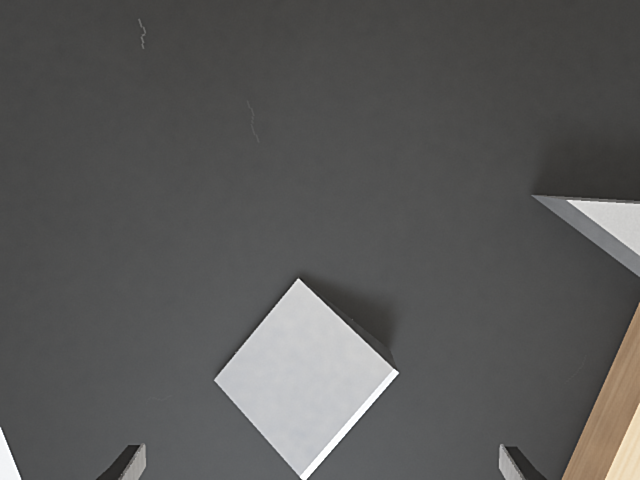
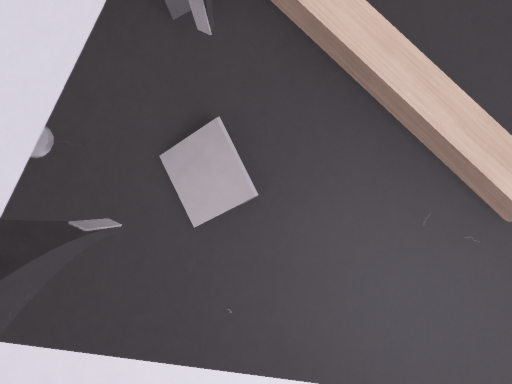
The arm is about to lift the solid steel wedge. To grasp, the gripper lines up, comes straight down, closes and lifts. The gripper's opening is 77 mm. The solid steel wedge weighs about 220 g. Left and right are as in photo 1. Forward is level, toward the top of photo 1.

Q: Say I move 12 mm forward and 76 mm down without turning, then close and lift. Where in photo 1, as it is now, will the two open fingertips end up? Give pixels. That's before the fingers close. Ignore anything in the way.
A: [212, 312] and [434, 312]

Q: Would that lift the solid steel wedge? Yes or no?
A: No
